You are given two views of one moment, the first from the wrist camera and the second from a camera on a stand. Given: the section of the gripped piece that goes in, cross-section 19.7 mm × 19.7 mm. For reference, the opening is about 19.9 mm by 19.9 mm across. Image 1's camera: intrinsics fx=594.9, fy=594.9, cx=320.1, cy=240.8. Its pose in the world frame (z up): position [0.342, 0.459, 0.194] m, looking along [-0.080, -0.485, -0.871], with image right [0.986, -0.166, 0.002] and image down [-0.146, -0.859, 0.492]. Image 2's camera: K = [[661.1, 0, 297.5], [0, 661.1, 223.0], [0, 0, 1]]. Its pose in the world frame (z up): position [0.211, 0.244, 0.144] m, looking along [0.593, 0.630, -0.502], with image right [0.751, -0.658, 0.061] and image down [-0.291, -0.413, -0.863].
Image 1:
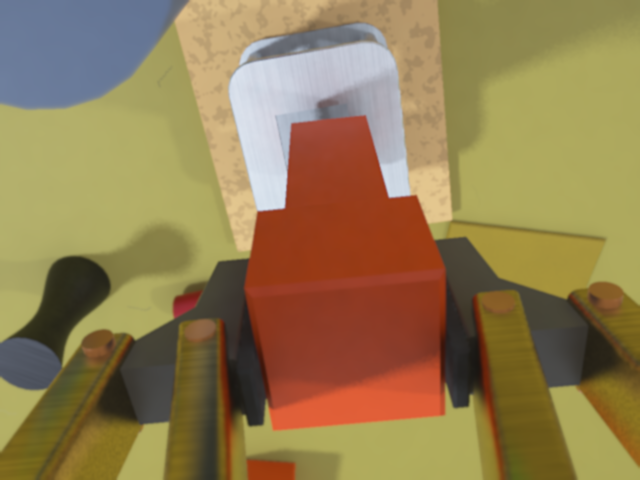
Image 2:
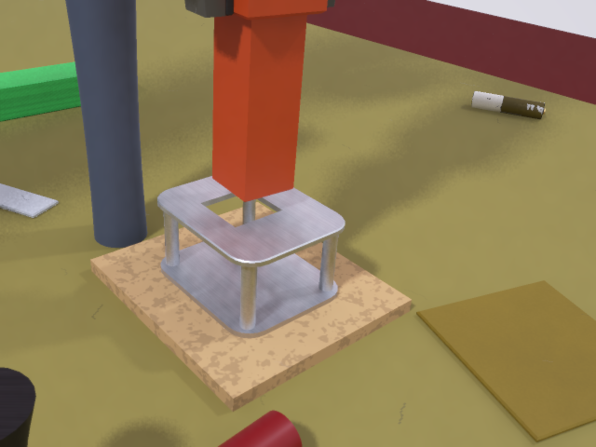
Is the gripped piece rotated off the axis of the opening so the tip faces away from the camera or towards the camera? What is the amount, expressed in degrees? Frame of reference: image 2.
towards, 1°

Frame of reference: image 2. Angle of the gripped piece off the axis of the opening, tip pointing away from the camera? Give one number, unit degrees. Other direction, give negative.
-1
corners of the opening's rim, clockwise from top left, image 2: [200, 203], [246, 188], [282, 210], [235, 227]
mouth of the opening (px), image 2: [241, 206]
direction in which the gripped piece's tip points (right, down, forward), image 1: [-0.02, -0.49, 0.87]
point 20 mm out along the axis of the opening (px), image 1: [316, 171]
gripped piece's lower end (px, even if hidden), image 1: [331, 153]
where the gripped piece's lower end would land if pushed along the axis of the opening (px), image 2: [252, 204]
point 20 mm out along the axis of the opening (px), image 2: [242, 152]
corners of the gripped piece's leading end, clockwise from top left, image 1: [292, 124], [364, 116], [368, 182], [301, 188]

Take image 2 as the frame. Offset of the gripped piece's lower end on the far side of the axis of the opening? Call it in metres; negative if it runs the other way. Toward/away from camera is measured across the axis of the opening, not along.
0.002

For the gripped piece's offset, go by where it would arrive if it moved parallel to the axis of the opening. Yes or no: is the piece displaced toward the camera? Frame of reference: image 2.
No
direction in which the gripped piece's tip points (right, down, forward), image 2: [-0.07, 0.87, 0.49]
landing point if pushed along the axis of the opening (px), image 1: [331, 143]
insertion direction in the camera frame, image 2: [-0.06, 0.86, 0.50]
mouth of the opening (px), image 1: [316, 143]
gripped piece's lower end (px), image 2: [252, 184]

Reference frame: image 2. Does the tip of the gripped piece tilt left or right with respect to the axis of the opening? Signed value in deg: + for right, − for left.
-1

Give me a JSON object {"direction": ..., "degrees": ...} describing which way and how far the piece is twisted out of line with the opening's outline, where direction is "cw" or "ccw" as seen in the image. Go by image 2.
{"direction": "cw", "degrees": 4}

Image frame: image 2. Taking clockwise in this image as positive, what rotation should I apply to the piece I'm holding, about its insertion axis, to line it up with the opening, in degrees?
-4°
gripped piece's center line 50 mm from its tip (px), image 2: [259, 35]

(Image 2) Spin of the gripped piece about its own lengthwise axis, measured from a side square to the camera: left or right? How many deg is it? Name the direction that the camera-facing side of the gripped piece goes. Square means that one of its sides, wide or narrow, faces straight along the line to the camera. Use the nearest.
right, 35°

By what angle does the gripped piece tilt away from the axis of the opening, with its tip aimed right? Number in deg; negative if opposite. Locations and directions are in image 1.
-1

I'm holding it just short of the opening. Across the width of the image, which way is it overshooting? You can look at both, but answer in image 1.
To the right.

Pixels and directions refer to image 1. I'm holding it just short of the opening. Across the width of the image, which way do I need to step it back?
To the left.
